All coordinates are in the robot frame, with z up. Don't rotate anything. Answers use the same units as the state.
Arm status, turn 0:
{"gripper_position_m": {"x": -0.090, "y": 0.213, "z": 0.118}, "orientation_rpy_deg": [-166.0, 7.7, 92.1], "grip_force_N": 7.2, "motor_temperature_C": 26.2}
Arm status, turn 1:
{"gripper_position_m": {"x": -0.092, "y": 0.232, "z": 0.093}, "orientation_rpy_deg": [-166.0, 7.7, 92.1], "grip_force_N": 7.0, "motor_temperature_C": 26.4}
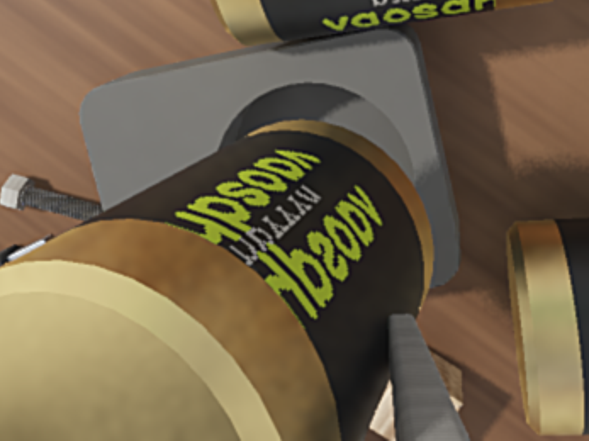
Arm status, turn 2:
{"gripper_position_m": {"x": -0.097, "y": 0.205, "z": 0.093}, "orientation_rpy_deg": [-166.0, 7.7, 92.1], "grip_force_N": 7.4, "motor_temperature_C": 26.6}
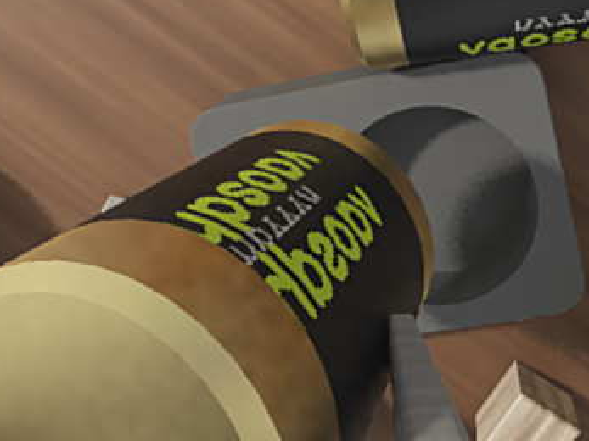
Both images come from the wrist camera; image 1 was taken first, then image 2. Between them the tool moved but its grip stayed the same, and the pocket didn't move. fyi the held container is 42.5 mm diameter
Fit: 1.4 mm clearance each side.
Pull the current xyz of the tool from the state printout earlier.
{"x": -0.097, "y": 0.205, "z": 0.093}
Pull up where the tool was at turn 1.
{"x": -0.092, "y": 0.232, "z": 0.093}
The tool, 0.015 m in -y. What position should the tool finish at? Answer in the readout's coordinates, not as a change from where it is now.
{"x": -0.097, "y": 0.190, "z": 0.093}
